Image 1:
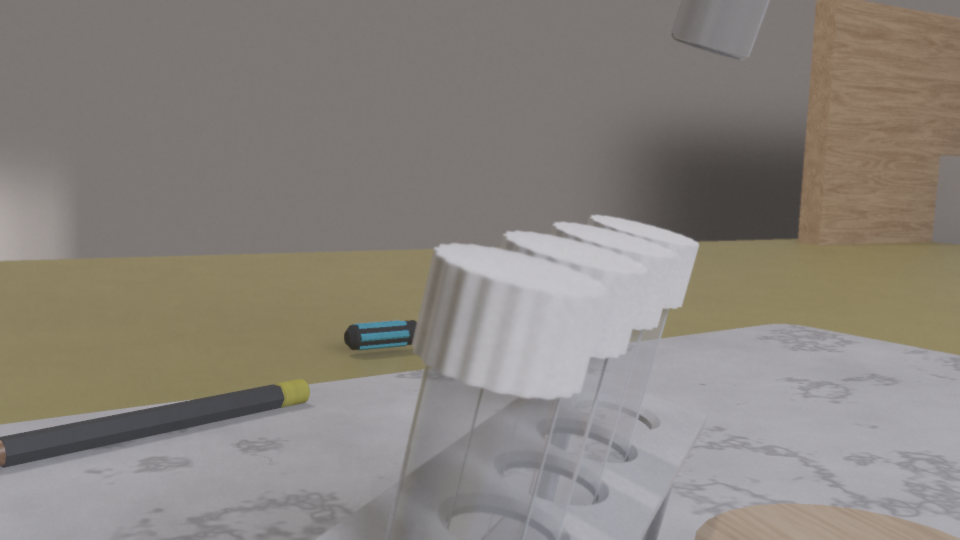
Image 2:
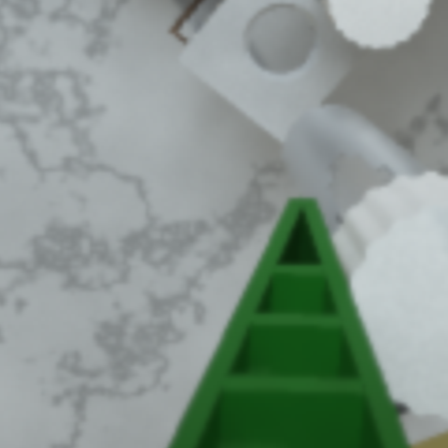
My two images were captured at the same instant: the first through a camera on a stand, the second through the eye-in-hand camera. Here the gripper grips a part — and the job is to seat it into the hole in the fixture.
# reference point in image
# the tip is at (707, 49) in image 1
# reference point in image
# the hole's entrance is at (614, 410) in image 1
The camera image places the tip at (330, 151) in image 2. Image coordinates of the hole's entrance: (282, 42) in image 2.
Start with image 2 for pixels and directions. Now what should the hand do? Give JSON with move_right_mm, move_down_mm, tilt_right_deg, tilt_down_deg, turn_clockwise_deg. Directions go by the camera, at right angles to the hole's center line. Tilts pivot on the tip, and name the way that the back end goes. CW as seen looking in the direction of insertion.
{"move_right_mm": -0.6, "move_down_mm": -2.1, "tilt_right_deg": 0, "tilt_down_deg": 8, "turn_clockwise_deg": 0}
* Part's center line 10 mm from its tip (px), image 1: (723, 5)
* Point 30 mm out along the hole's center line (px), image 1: (647, 292)
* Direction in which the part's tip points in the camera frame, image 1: [-0.27, 0.91, 0.32]
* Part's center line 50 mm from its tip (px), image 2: (385, 221)
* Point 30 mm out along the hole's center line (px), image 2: (294, 68)
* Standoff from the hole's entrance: 87 mm
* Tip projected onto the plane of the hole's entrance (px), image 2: (284, 49)
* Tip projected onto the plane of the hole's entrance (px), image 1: (609, 406)
